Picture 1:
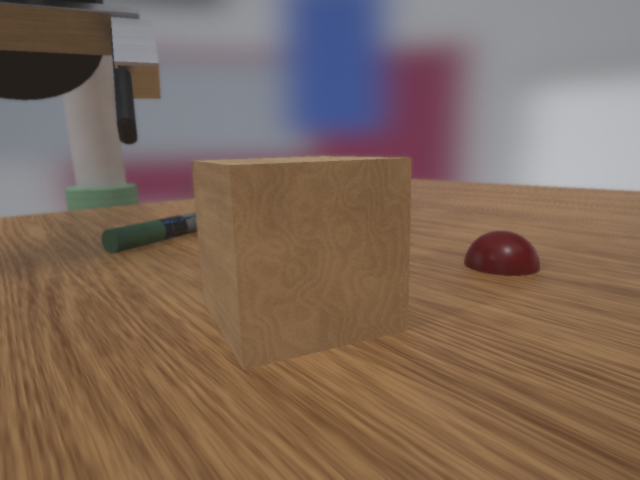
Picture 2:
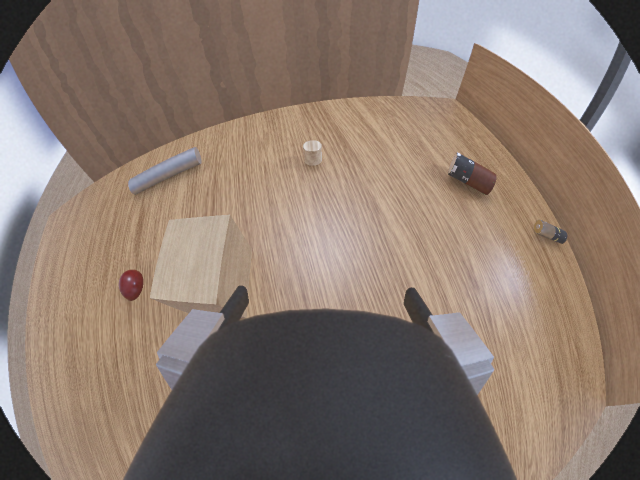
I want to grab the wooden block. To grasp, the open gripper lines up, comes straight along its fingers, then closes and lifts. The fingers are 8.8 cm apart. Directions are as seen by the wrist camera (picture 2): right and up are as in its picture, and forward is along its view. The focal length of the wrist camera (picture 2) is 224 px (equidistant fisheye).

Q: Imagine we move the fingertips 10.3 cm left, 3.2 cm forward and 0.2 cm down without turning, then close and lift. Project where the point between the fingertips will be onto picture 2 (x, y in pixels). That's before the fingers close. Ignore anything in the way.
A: [191, 283]

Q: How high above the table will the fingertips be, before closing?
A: 4.5 cm

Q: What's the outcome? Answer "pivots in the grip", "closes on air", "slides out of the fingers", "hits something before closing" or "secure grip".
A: secure grip

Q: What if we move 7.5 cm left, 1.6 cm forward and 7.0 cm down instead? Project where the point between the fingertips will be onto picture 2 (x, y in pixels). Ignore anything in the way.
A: [224, 376]

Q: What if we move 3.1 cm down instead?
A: [326, 348]

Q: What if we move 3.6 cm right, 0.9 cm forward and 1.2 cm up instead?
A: [386, 272]

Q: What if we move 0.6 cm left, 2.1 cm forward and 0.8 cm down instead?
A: [316, 301]
